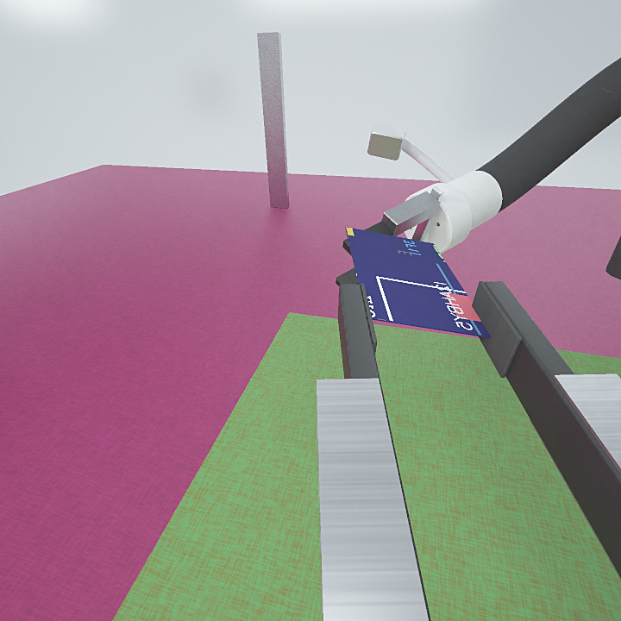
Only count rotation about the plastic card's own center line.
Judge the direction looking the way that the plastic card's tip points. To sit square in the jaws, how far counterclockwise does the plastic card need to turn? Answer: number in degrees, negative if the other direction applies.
13
